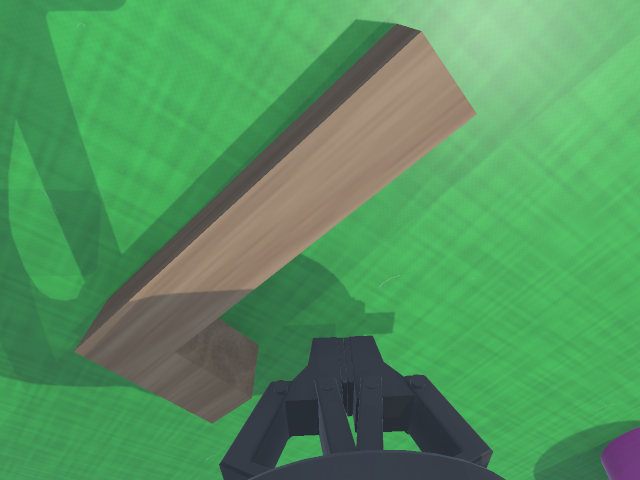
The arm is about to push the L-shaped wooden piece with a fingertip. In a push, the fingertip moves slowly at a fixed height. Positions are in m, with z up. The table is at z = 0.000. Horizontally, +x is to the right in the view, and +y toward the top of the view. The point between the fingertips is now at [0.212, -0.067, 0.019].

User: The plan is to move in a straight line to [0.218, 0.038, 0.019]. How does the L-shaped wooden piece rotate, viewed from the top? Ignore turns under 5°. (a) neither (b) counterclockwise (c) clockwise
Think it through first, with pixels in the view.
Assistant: The push goes from [342, 354] to [380, 59].
In the view, it goes mostly up.
The center of mass is at [235, 262]. Projected to the push's height, it's at [233, 272].
The push's line passes right of the center of mass.
Pushing up, right of the center of mass, turns it counterclockwise.
Answer: b

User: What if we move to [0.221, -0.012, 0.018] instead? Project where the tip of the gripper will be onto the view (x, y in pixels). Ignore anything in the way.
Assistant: [374, 231]

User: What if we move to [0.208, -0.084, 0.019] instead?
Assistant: [331, 382]
